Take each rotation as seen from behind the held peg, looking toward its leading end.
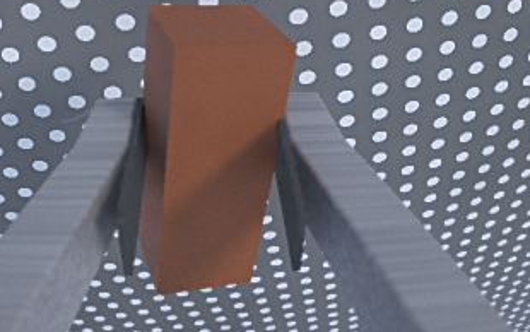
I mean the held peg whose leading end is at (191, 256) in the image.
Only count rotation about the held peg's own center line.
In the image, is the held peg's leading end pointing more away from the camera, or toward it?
away

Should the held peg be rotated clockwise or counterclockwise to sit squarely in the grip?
clockwise

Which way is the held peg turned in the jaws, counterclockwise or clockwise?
counterclockwise
